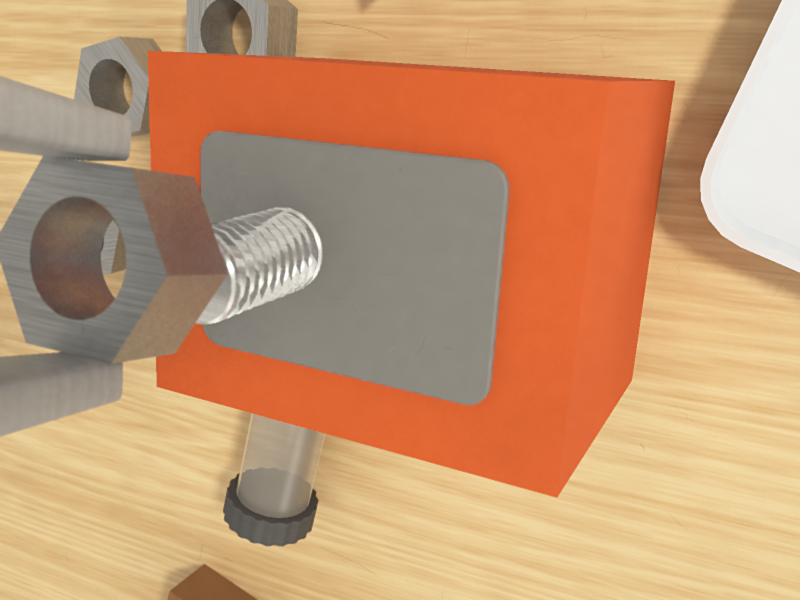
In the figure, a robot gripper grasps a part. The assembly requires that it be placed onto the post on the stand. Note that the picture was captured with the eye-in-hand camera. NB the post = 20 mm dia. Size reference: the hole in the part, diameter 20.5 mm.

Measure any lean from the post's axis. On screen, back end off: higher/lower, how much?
Higher, 10°
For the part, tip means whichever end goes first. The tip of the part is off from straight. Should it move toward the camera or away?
toward
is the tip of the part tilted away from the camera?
yes
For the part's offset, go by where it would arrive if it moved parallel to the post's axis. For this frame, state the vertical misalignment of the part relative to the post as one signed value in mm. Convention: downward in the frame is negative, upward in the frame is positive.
+6.3 mm
